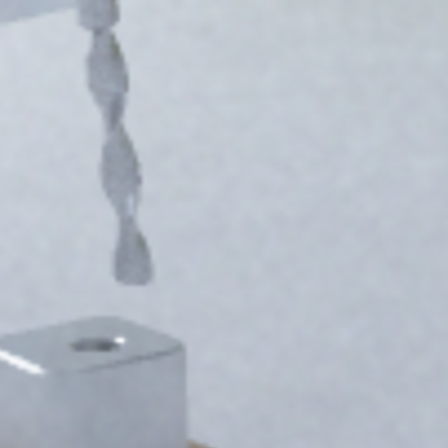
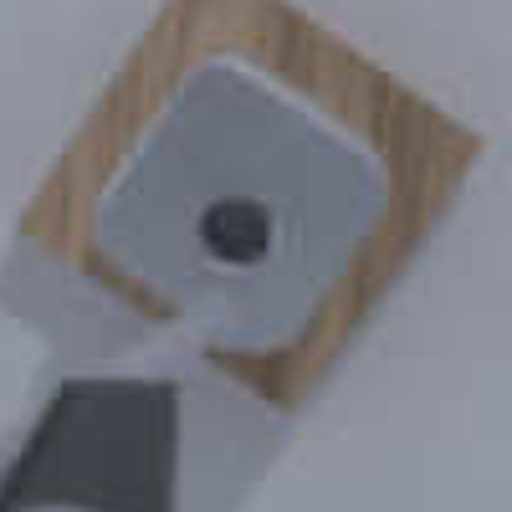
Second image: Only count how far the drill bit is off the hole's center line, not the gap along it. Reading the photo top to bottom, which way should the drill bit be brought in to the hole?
Toward the top

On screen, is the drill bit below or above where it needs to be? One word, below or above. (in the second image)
below

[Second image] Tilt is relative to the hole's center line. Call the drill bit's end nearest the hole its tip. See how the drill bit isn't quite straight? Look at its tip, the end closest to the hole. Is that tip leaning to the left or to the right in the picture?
Right

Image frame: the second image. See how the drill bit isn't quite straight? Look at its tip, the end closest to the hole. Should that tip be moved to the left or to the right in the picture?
Left

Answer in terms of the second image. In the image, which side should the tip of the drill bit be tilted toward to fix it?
Left

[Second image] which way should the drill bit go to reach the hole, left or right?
right

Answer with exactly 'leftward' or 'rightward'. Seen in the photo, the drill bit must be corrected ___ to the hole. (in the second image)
rightward

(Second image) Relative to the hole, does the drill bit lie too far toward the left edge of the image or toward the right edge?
It lies too far toward the left edge.
